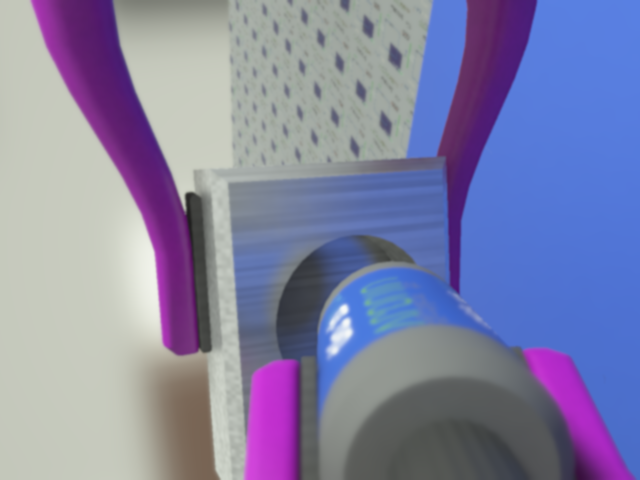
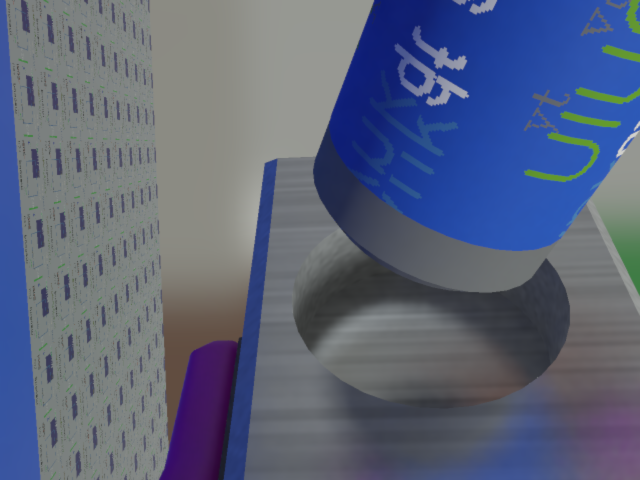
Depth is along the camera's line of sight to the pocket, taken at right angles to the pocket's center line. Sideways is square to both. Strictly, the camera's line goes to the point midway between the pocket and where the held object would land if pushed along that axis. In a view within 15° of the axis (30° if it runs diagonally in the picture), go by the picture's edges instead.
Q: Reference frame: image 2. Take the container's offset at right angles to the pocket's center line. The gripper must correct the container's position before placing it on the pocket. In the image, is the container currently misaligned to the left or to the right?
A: To the left
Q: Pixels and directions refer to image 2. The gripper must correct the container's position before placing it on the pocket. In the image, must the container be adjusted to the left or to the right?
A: To the right
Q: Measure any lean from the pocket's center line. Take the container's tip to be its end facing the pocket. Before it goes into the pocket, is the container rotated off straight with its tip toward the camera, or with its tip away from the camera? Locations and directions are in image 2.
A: It's rotated with its tip toward the camera.
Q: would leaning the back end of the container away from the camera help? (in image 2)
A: no
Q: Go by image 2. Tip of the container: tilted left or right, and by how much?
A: Left by 21°
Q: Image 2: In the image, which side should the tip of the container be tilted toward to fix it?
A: Right
